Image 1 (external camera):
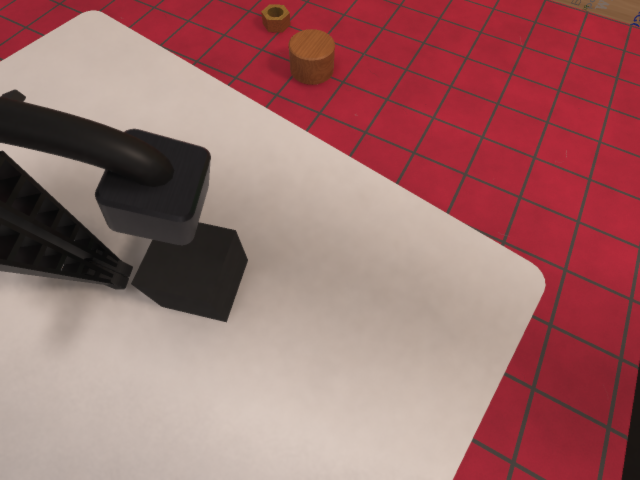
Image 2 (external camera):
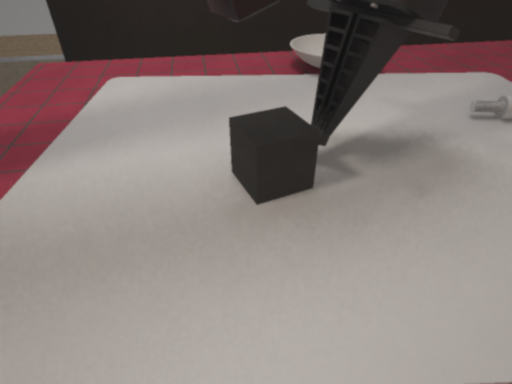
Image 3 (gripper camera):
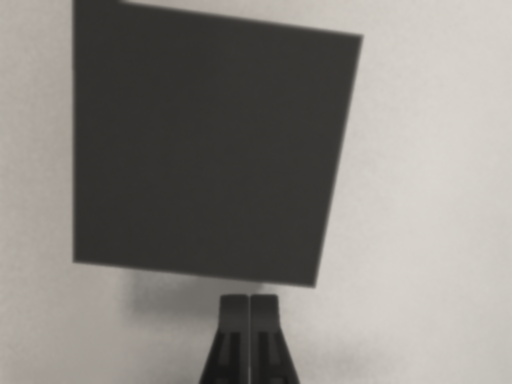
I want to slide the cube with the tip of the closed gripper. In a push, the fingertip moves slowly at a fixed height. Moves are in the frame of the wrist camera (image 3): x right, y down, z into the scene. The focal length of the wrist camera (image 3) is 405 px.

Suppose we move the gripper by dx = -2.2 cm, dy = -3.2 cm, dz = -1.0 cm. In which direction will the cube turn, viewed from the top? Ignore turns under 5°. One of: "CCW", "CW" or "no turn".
CW

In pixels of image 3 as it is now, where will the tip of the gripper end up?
[165, 194]

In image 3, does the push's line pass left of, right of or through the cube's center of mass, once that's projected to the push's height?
Left of it

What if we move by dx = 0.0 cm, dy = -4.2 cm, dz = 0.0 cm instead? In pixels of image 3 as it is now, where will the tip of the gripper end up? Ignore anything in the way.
[249, 159]

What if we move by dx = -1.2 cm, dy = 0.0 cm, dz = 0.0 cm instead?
[207, 303]
